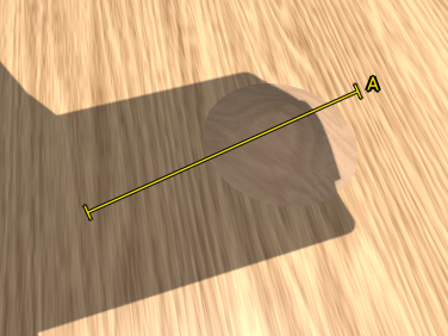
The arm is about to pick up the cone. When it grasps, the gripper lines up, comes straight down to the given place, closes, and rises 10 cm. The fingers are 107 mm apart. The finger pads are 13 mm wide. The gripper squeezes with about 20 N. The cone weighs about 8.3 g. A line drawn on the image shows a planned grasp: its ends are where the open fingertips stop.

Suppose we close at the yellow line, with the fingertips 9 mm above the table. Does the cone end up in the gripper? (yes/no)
no
